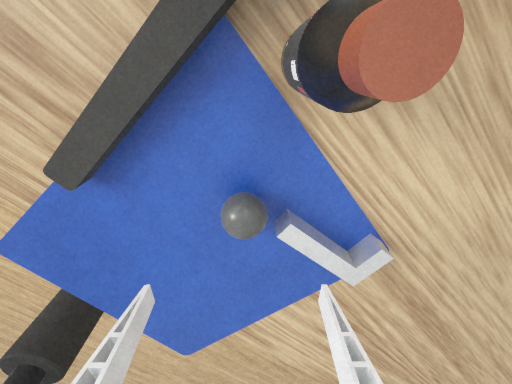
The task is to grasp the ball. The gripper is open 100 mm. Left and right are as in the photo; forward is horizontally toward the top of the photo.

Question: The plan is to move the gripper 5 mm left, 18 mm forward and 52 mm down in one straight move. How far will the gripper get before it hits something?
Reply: All the way

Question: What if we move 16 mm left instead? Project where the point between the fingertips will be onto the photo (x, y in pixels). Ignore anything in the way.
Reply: [209, 293]

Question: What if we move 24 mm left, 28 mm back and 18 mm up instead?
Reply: [194, 352]
